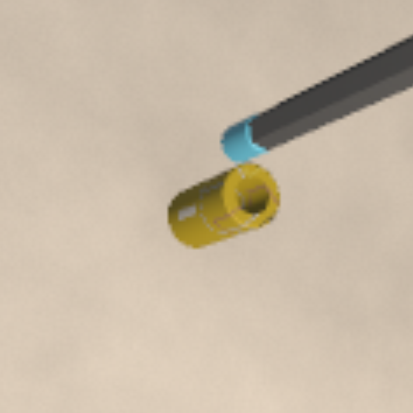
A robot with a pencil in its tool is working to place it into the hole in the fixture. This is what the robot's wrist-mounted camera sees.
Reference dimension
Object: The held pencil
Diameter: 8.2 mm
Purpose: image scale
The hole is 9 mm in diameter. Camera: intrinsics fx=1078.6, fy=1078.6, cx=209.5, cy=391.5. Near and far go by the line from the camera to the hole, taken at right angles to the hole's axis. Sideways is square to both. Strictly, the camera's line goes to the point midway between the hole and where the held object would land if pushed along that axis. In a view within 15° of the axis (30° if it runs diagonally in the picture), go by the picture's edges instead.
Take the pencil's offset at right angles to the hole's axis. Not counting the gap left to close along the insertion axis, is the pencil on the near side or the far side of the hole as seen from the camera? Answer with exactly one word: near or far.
near

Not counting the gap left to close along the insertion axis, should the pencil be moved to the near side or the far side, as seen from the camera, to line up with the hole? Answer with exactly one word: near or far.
far

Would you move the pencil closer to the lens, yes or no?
No

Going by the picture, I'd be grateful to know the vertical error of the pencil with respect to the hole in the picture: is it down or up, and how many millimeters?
Up, 12 mm
